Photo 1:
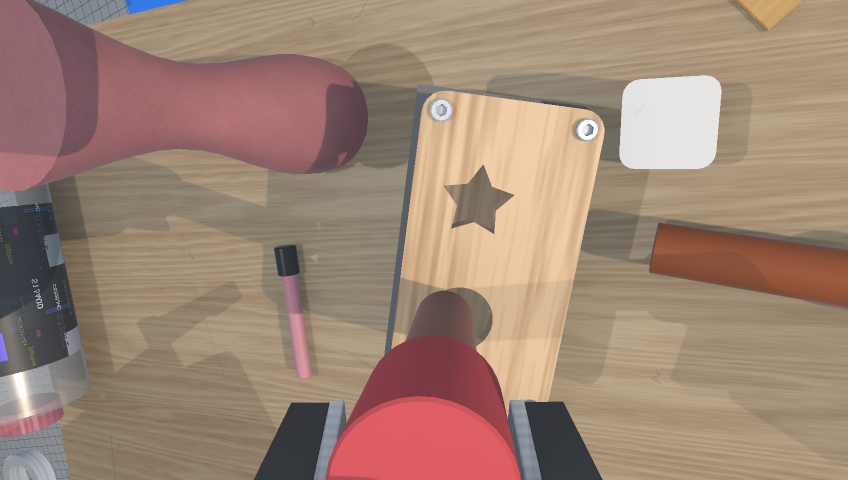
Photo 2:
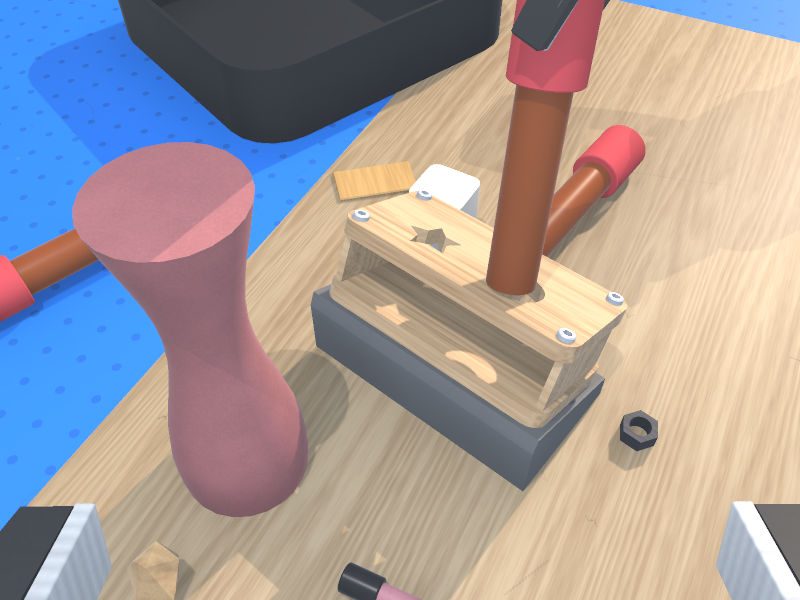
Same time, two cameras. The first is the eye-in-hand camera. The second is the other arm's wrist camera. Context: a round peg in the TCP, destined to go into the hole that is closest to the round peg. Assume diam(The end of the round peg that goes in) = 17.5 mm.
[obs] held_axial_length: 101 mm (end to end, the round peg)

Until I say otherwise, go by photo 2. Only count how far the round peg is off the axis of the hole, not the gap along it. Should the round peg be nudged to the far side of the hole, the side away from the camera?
Yes
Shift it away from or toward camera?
Away
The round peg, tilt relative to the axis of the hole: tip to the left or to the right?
Right
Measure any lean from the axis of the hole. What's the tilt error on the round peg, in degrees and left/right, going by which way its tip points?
9° right
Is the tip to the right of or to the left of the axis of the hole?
Left
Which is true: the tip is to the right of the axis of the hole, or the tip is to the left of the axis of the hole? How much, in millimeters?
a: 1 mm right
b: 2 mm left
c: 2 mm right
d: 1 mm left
b
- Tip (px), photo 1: (444, 318)
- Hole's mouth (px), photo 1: (458, 319)
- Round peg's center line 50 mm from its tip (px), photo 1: (437, 368)
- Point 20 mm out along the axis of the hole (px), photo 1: (463, 346)
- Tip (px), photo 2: (510, 282)
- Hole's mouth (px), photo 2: (516, 285)
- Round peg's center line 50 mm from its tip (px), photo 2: (534, 145)
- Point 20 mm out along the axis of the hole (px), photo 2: (535, 236)
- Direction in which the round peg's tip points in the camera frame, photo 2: [-0.08, 0.86, 0.51]
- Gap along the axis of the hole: 3 mm
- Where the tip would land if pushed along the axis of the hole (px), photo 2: (508, 288)
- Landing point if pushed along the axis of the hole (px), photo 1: (443, 315)
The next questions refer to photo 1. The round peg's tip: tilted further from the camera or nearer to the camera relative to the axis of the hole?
Further
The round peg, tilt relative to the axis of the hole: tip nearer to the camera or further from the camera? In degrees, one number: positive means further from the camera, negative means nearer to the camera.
9
